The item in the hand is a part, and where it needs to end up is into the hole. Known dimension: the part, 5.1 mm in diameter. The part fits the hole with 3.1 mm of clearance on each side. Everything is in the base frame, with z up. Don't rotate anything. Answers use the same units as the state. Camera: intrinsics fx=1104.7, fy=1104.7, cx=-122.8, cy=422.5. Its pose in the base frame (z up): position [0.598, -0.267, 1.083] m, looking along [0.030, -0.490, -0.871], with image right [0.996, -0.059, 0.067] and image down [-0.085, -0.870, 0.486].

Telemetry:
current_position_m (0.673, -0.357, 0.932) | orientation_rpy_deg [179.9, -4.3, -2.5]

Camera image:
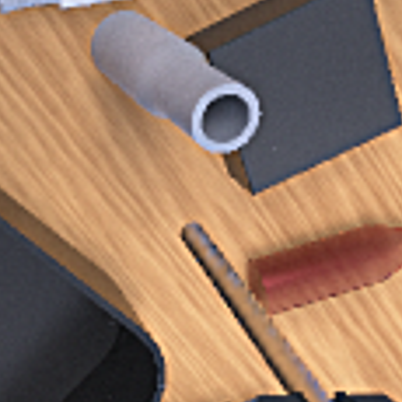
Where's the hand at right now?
(0.673, -0.357, 0.932)
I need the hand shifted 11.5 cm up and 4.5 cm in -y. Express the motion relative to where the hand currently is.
(0.000, -0.045, 0.115)
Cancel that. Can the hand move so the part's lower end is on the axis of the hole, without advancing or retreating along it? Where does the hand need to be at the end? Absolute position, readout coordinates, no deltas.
(0.685, -0.337, 0.932)
